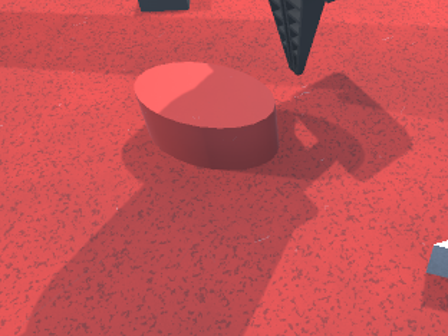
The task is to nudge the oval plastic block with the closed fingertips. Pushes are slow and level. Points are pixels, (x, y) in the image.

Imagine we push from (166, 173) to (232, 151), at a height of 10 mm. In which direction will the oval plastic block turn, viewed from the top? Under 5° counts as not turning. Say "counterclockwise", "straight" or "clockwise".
counterclockwise
